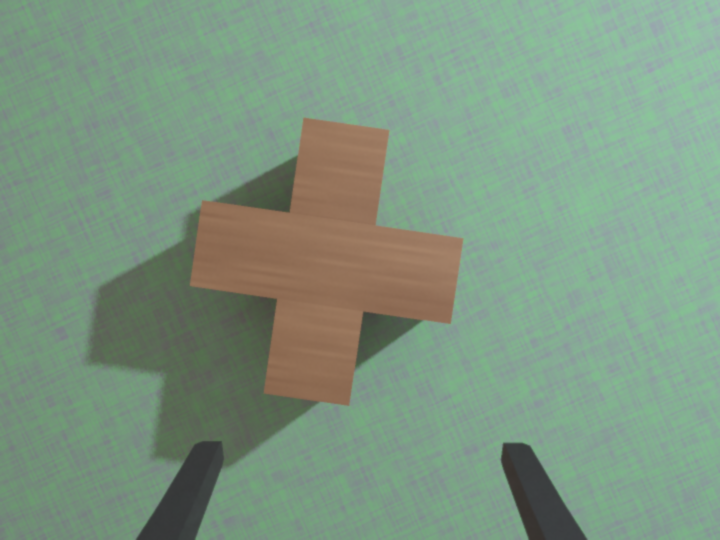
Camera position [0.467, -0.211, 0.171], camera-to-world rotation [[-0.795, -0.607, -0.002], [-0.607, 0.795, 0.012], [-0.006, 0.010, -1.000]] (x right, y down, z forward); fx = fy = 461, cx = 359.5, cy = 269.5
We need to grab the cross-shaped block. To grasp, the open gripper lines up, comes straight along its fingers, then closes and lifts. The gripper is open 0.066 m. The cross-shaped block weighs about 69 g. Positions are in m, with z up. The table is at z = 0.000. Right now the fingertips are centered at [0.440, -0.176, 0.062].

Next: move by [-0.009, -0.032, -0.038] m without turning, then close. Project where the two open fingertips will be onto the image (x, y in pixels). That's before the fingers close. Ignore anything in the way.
[341, 340] and [548, 340]

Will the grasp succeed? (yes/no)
no

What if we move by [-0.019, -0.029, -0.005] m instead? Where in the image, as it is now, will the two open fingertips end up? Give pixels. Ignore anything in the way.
[360, 393] and [627, 394]
